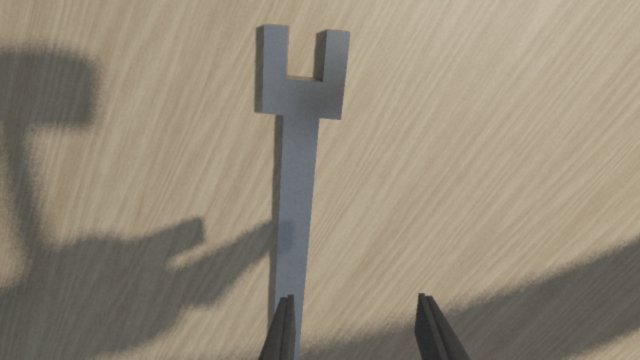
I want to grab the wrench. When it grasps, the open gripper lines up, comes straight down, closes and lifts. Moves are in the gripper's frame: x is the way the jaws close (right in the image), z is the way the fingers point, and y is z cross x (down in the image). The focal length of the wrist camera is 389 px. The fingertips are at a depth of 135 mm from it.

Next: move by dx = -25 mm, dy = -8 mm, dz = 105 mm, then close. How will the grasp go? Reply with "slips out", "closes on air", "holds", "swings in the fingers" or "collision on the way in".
holds

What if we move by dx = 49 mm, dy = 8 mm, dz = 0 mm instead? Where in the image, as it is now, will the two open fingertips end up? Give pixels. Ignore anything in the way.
(434, 329) and (553, 327)

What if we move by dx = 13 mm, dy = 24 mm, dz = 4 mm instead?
(332, 354) and (442, 353)

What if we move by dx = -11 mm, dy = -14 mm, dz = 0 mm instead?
(261, 280) and (387, 279)

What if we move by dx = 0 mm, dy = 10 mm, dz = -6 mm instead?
(295, 347) and (417, 346)
